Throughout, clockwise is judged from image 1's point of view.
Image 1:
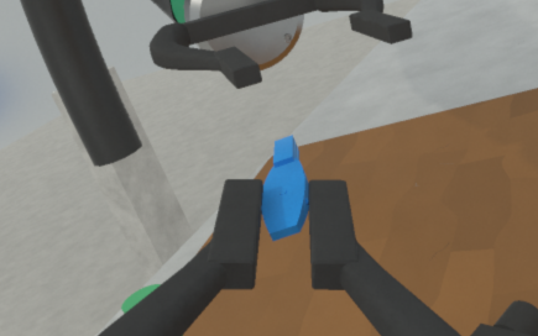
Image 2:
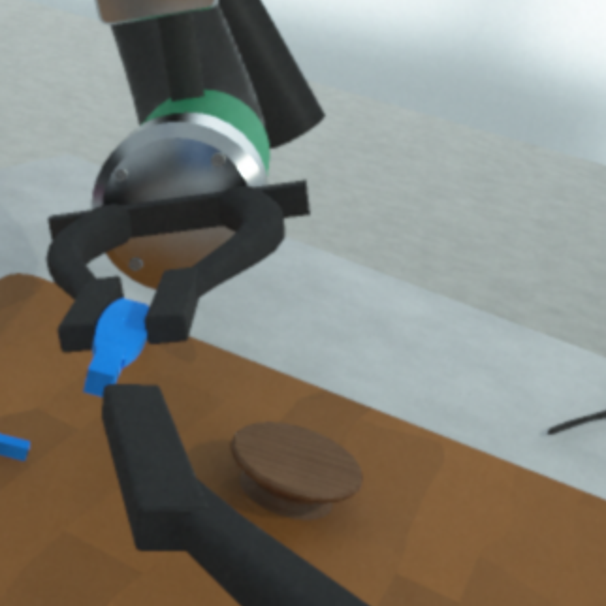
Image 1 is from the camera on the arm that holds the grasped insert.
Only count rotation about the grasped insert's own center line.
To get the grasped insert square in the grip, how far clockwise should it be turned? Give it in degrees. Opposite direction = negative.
22
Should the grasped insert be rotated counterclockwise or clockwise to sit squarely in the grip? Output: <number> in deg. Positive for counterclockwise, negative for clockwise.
-22
